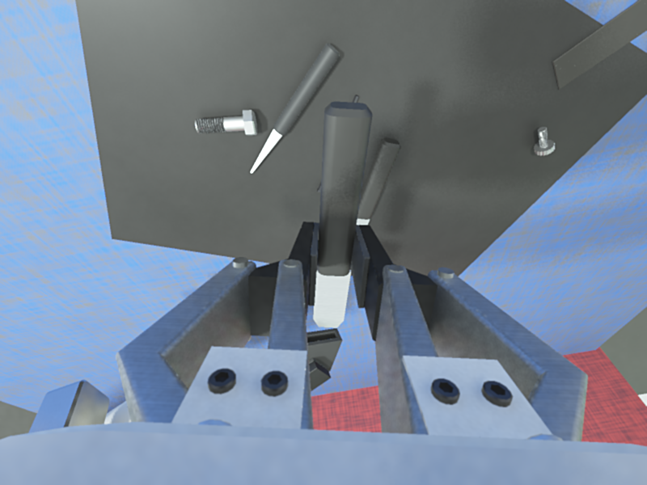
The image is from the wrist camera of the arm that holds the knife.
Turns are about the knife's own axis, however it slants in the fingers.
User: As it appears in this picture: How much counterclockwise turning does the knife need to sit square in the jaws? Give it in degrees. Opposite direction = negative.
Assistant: 0
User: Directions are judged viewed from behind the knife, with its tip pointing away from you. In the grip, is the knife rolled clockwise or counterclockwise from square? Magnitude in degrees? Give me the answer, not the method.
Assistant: 0°
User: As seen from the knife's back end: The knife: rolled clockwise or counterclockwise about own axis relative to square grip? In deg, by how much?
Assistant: 0°
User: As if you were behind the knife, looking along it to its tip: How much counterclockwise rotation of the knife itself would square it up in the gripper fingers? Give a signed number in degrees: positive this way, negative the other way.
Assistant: 0
